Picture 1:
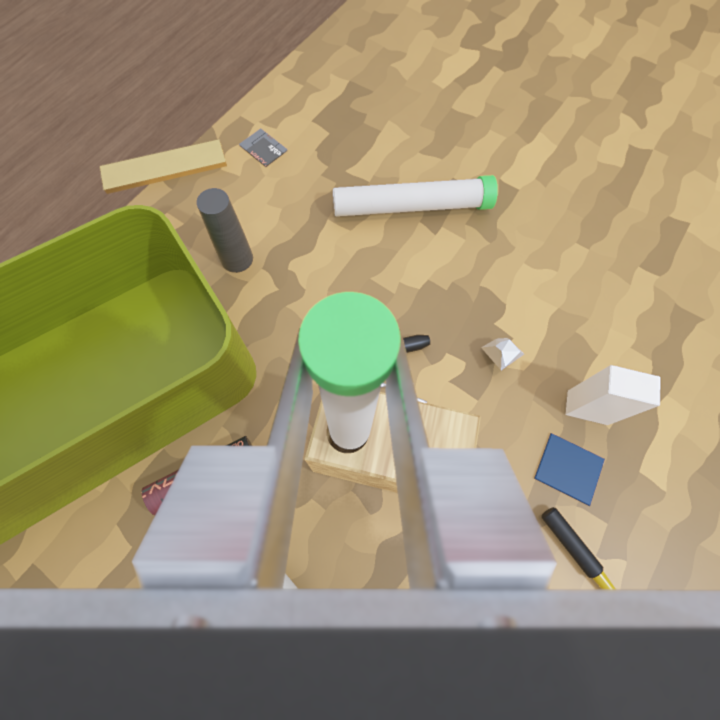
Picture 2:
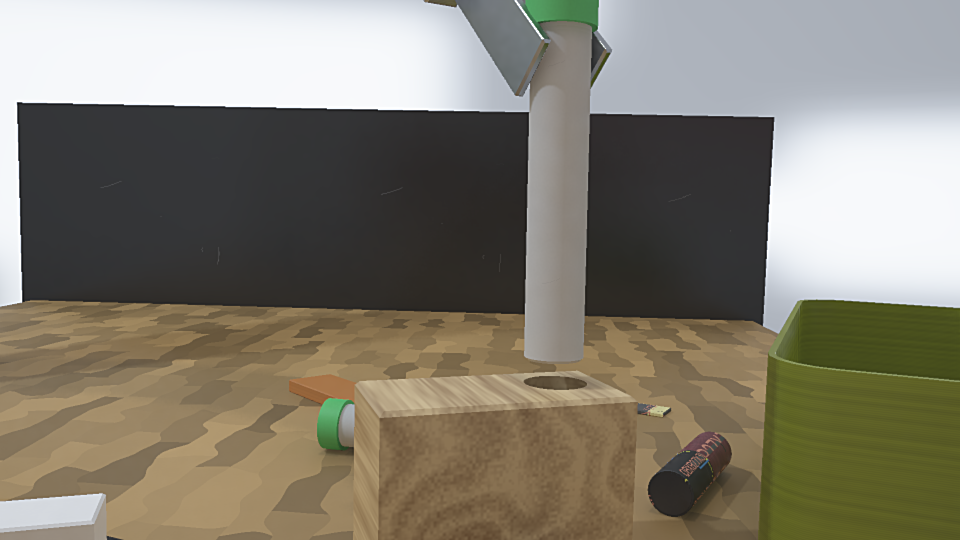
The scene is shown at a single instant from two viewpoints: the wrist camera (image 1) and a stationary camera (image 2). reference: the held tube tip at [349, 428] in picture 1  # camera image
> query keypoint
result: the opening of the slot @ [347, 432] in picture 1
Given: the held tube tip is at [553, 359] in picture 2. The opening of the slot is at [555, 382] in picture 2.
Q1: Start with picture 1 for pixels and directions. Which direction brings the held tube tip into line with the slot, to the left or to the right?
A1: Left
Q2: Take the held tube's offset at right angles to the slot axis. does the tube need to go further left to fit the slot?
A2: yes
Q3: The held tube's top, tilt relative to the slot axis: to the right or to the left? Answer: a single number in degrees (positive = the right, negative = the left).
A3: 0
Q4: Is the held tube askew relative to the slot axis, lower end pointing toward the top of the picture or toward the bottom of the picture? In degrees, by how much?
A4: Up, 1°
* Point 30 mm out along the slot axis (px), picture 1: [347, 419]
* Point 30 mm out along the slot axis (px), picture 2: [558, 295]
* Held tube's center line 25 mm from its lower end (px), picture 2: [555, 286]
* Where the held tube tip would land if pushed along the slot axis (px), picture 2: [552, 382]
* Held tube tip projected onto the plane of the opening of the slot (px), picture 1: [349, 431]
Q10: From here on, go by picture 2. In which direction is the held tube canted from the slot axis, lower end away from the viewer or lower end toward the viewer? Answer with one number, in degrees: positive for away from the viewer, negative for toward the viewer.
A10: -1
